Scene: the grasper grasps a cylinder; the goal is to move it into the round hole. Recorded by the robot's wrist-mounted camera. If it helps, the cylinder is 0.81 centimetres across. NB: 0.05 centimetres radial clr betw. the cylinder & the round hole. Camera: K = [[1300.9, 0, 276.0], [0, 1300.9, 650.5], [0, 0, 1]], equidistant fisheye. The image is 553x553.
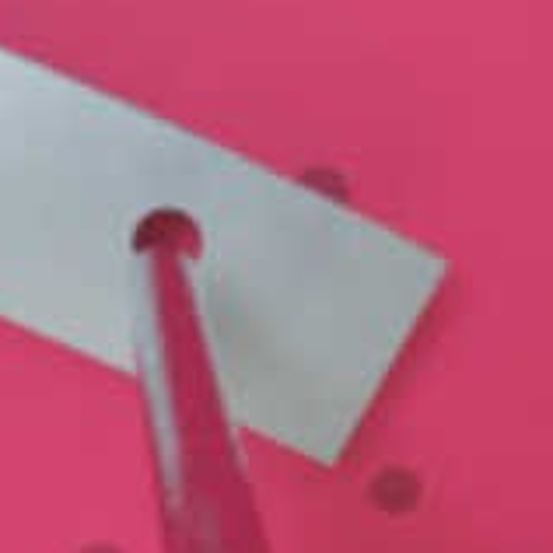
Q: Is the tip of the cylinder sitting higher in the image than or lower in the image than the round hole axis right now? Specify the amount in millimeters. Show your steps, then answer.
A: Tip at (159,275), round hole at (167,242)
Gap along the axis ≈ 23.0 mm
Pushed straight in, it lands at (168,234)
Its miss has a component of 8.0 px toward the top of the picture
Scale that way ≈ 7.5 px/mm
Offset = 8.0 / 7.5 = 1.1 mm
Answer: Higher, 1.1 mm
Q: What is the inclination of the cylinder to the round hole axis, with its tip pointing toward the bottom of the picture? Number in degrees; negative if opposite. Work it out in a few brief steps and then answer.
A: Tip at (159,275)
50 mm back along its center line: (210,527)
If it were straight, that would be at (127,430)
The difference has a component of 105.3 px toward the bottom of the picture
At about 11.86 px/mm, that's 105.3 / 11.86 = 8.9 mm
Its tail end leans asin(8.9 / 50) = 10° that way, so its tip points toward the top of the picture
Answer: -10
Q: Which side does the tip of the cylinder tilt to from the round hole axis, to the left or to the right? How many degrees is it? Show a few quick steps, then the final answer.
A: Tip at (159,275)
50 mm back along its center line: (210,527)
If it were straight, that would be at (127,430)
The difference has a component of 78.9 px to the right
At about 12.85 px/mm, that's 78.9 / 12.85 = 6.1 mm
Its tail end leans asin(6.1 / 50) = 7° that way, so its tip points to the left
Answer: Left, 7 degrees
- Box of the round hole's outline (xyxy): [131, 207, 203, 276]
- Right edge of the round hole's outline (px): (203,241)
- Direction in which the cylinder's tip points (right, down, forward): [-0.16, -0.64, 0.75]
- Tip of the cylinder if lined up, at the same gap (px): (158,285)
